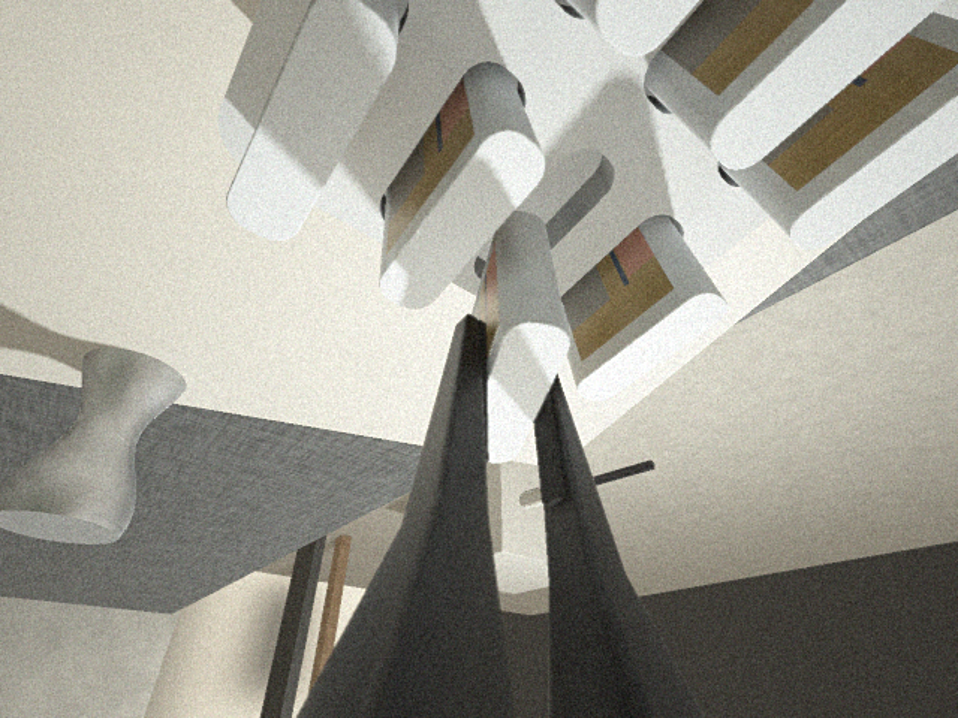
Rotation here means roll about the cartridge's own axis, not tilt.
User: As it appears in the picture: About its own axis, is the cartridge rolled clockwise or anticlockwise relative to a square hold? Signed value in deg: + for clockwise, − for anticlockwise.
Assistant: -25
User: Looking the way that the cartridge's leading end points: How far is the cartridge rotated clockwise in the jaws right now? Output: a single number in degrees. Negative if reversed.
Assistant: -25
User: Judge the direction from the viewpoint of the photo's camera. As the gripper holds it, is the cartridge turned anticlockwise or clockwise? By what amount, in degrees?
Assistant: anticlockwise, 25°
